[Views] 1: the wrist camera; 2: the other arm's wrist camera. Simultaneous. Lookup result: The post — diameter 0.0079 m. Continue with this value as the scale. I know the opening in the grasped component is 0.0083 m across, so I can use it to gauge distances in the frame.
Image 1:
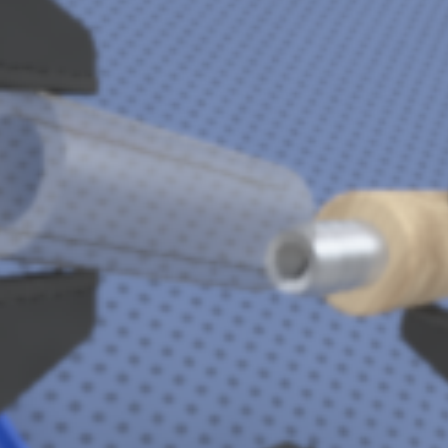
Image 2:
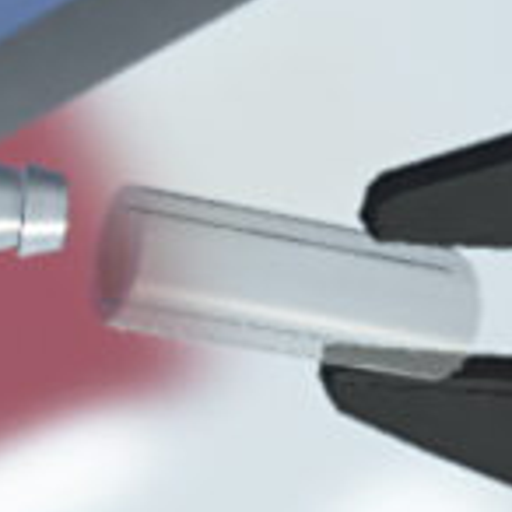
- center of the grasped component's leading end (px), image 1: (264, 227)
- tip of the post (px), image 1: (291, 261)
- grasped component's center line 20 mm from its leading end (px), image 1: (114, 195)
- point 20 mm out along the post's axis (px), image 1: (162, 276)
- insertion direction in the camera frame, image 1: [0.44, 0.02, 0.90]
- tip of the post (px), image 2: (60, 211)
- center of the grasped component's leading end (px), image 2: (114, 253)
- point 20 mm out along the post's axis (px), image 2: (295, 228)
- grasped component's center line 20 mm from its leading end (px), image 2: (327, 292)
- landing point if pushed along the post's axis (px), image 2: (56, 249)
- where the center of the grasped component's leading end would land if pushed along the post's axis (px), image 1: (292, 226)

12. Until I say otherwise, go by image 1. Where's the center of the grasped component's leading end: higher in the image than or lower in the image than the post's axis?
higher

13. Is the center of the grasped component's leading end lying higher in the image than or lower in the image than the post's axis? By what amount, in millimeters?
3.5 mm higher

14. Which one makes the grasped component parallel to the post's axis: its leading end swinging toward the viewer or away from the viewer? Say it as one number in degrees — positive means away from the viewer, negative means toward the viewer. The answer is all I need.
3

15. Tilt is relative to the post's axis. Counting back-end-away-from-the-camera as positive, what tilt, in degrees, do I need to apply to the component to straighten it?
-3 degrees

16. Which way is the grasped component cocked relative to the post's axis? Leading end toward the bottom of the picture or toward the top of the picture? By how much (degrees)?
9° down

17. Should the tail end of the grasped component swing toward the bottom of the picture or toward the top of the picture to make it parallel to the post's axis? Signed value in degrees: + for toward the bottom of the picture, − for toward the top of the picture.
9
